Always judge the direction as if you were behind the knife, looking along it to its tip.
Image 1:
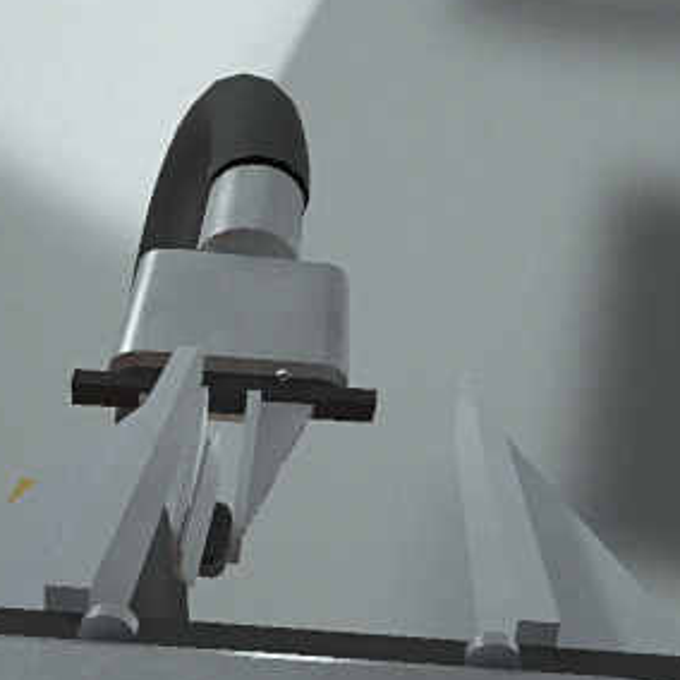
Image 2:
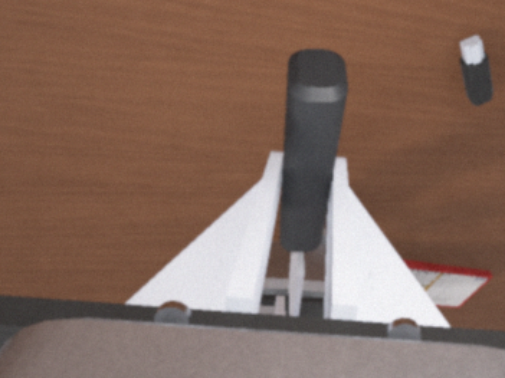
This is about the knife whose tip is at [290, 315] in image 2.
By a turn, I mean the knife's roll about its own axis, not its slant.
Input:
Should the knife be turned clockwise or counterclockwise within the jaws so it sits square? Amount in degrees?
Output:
Clockwise, 7°

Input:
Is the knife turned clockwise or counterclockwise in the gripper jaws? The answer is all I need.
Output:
Counterclockwise
